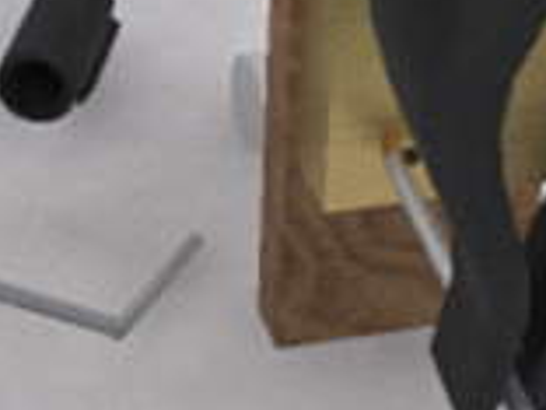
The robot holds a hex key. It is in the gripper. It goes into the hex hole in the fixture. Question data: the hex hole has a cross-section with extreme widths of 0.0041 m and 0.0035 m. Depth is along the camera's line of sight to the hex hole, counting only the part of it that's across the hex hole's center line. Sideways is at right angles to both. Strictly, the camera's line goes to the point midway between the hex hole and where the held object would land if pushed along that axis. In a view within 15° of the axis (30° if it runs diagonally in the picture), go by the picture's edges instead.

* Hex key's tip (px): [392, 159]
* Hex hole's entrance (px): [410, 157]
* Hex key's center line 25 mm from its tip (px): [442, 258]
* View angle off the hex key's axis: 39°
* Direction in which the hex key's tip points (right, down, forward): [-0.26, -0.48, 0.84]
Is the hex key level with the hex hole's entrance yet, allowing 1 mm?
Yes
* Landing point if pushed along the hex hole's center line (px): [392, 159]
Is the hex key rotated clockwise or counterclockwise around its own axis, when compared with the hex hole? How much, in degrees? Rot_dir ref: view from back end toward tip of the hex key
Hard to tell from this view: somewhere between 47° clockwise and 1° counterclockwise. A closer look or another angle would help.
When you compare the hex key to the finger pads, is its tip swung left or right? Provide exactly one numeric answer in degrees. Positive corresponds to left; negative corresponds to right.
-4
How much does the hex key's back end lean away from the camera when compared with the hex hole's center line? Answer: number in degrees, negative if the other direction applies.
1
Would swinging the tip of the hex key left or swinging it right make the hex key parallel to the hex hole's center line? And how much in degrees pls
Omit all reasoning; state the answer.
3° left
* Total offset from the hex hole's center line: 3.0 mm
